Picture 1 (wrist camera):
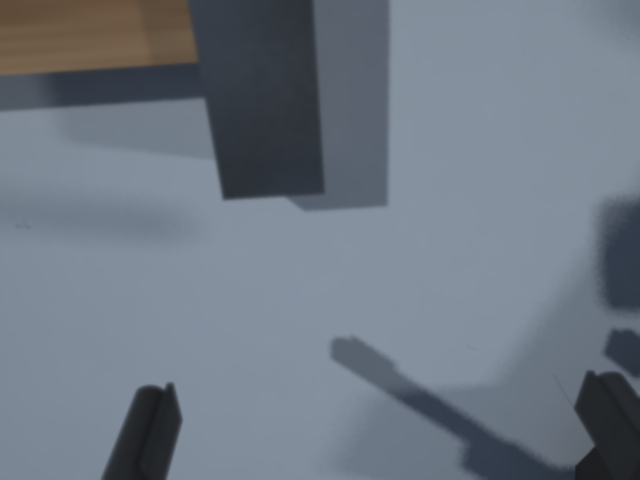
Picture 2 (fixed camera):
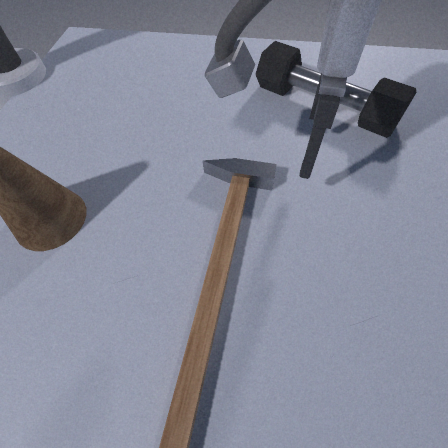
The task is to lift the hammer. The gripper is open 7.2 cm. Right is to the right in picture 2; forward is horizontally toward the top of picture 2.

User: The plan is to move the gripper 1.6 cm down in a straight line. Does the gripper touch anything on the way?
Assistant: No
